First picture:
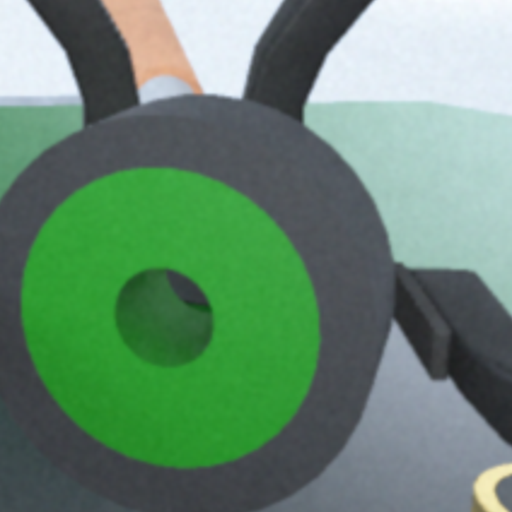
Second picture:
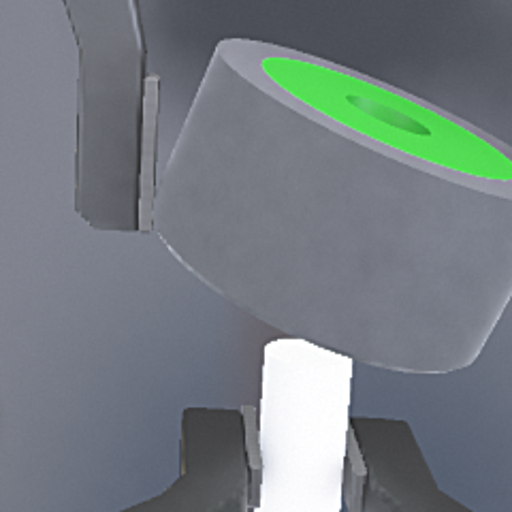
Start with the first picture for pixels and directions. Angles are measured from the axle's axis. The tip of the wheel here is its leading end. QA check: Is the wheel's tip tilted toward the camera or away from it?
The tip is tilted 14.1° away from the camera.

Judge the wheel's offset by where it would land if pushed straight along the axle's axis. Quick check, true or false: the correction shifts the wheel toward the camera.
True

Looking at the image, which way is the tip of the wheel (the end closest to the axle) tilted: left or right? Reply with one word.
right

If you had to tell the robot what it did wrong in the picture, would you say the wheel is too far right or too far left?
I'd say it's too far left.

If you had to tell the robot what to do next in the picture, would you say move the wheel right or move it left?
I'd say move it right.
